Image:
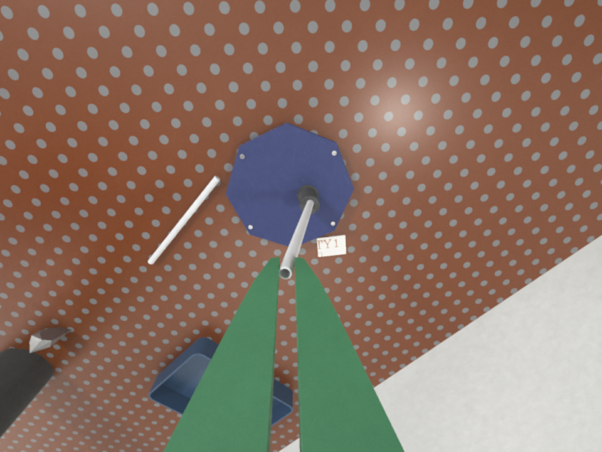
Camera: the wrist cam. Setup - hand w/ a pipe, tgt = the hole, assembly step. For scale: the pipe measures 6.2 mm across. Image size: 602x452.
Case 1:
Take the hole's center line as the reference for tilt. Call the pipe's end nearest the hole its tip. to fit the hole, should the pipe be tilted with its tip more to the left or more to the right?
left

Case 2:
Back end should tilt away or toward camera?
away

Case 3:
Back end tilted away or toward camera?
toward

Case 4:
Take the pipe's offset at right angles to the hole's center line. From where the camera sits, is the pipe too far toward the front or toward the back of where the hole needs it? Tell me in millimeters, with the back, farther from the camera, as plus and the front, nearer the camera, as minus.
-4 mm

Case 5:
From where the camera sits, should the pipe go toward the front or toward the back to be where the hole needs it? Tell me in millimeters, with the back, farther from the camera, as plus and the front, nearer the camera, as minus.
+4 mm

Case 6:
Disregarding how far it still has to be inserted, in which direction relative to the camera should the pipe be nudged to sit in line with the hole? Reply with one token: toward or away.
away
